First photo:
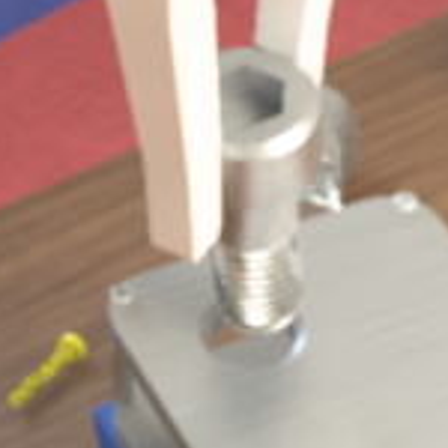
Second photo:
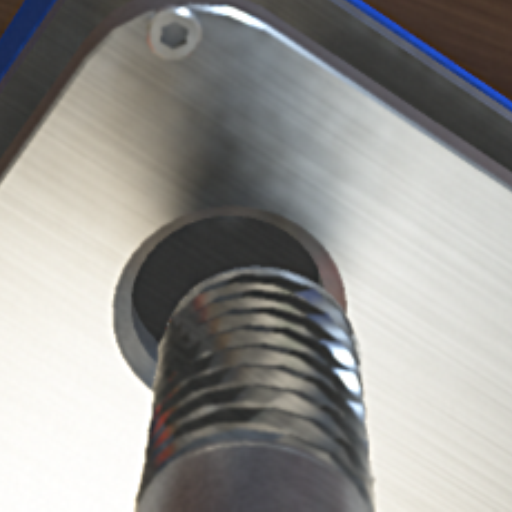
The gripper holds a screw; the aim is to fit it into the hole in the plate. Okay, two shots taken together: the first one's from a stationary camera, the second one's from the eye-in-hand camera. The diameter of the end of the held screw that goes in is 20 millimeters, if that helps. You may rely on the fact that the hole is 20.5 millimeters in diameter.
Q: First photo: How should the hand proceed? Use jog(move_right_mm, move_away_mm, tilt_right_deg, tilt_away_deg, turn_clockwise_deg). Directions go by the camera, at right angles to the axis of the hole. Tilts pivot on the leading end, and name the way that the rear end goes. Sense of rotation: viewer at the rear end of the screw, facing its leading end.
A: jog(-1.1, -2.2, 3, 6, 0)
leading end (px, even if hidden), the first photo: (258, 301)
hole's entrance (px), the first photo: (252, 330)
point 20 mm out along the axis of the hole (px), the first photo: (254, 269)
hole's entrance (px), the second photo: (229, 313)
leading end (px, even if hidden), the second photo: (260, 351)
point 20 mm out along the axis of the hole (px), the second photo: (246, 425)
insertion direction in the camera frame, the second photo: [0.00, -0.28, 0.96]
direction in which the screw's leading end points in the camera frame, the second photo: [0.12, -0.28, 0.95]
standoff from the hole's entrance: 7.5 mm
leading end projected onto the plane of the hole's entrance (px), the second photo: (252, 313)
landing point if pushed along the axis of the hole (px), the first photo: (257, 324)
